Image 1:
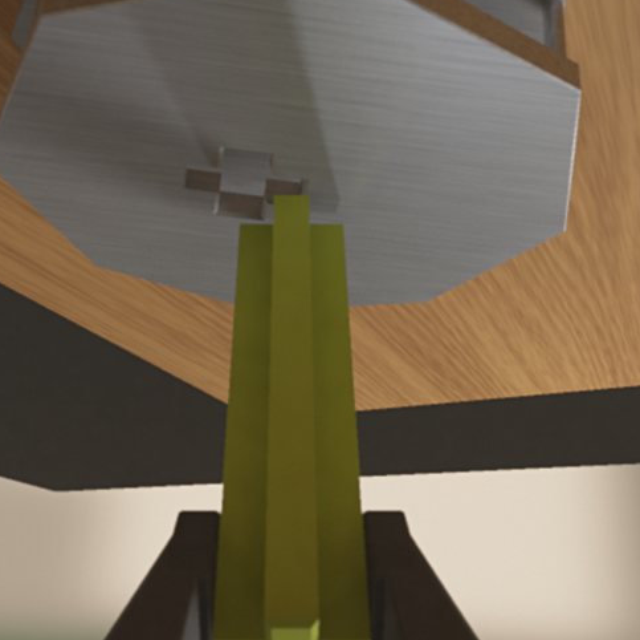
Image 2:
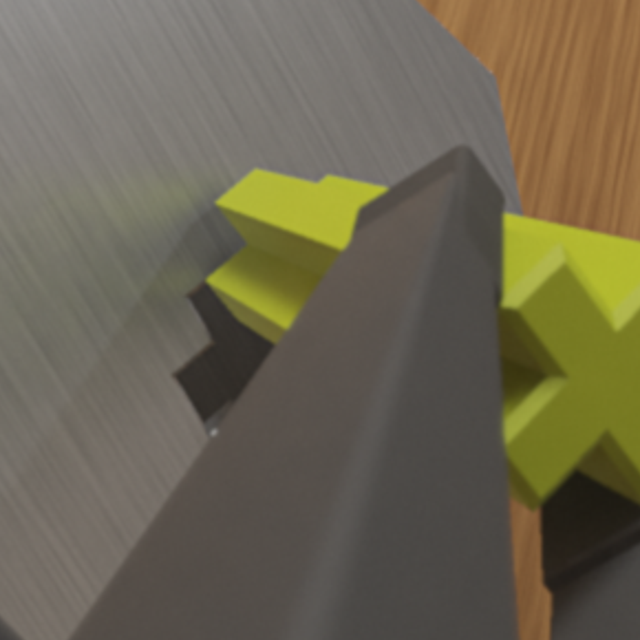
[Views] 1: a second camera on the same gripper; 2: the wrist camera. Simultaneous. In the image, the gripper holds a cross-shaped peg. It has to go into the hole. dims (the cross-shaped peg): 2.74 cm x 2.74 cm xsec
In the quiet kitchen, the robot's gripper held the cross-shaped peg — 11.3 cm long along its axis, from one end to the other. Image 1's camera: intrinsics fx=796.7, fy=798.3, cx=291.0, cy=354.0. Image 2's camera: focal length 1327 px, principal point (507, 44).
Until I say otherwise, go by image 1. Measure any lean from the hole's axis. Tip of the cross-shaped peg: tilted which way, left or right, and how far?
2° to the left
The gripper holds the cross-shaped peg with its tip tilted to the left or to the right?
The tip is tilted to the left.
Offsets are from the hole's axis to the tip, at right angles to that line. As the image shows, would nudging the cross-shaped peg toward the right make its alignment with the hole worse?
Yes
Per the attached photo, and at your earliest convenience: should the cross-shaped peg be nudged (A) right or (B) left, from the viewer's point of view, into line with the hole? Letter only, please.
B
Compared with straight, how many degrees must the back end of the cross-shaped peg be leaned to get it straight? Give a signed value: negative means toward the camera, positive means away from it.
+21°
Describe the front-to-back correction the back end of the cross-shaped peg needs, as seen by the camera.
Leaning away from the camera
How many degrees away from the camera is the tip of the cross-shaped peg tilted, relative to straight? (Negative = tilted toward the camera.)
21°
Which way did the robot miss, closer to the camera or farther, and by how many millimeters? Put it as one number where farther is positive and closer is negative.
+11.3 mm
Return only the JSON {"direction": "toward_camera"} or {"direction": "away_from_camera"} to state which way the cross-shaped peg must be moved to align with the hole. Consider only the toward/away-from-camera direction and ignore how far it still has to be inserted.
{"direction": "toward_camera"}
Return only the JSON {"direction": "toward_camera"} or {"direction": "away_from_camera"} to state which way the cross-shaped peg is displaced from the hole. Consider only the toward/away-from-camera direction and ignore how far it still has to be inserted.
{"direction": "away_from_camera"}
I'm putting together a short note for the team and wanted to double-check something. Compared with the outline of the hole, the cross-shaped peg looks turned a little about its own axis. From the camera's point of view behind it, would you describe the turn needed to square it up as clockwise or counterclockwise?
Clockwise
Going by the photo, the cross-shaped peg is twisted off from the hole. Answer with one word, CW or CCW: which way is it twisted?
CCW
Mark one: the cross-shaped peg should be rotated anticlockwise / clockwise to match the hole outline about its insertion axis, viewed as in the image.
clockwise
